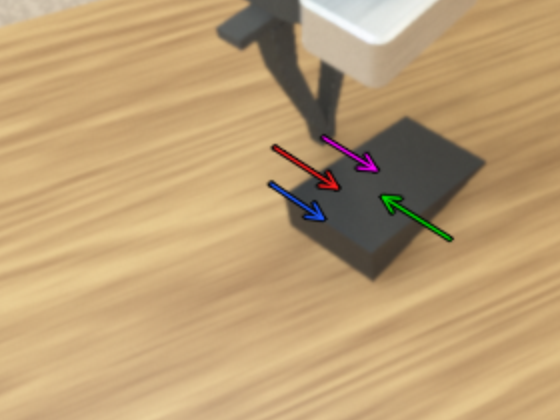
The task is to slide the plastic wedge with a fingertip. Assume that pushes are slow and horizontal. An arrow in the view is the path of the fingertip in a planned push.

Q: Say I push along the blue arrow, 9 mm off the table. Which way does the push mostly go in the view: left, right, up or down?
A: right

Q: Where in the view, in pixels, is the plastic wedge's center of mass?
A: (375, 198)

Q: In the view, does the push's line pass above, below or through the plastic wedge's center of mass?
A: Below it

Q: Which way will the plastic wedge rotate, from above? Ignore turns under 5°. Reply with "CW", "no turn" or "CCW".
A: CCW
